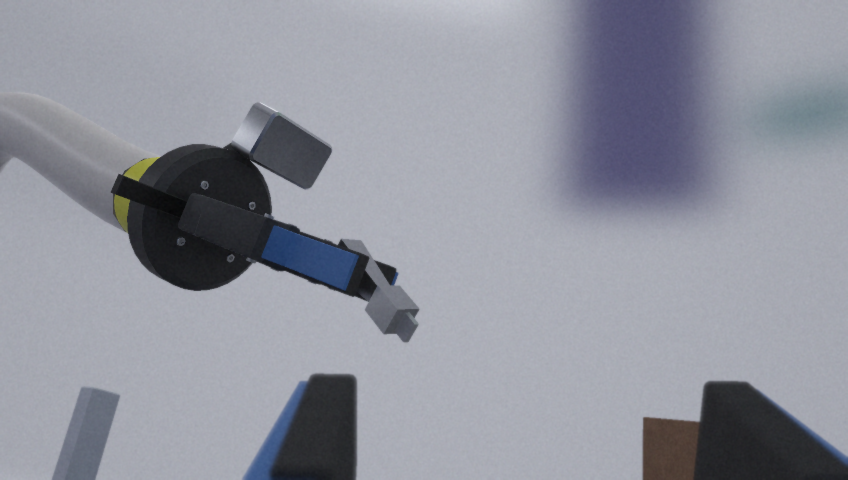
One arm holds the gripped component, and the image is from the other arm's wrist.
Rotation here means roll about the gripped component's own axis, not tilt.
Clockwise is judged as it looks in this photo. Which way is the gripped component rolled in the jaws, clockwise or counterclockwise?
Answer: counterclockwise
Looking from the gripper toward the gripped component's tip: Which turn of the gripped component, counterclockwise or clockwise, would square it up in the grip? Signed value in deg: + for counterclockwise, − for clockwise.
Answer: 16
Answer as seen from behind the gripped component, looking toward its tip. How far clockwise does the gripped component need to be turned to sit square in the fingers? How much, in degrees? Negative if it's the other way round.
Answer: -16
